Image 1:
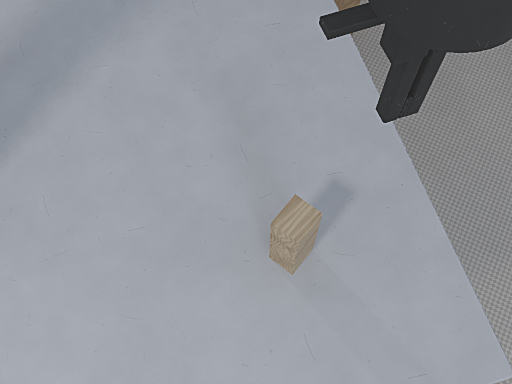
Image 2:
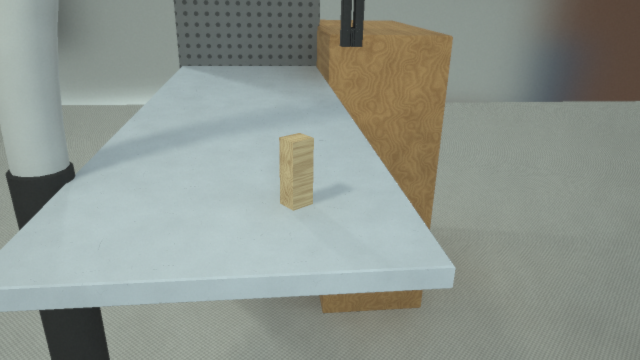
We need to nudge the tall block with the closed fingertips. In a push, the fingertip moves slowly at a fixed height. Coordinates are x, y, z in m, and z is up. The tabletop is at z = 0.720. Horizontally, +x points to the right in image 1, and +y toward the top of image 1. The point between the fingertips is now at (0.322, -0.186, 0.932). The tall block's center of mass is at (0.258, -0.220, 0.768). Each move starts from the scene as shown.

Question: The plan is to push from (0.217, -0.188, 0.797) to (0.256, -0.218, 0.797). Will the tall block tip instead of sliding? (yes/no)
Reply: yes

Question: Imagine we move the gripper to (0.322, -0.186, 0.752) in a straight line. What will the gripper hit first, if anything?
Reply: Nothing

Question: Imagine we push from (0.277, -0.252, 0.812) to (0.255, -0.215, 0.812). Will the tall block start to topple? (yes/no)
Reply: yes

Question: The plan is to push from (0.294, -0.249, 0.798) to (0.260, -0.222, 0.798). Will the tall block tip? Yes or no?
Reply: Yes

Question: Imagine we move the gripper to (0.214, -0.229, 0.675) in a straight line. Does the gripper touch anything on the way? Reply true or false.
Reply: true

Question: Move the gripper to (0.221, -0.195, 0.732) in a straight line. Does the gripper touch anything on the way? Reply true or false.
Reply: true

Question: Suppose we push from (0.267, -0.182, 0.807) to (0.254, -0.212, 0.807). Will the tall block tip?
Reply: Yes.
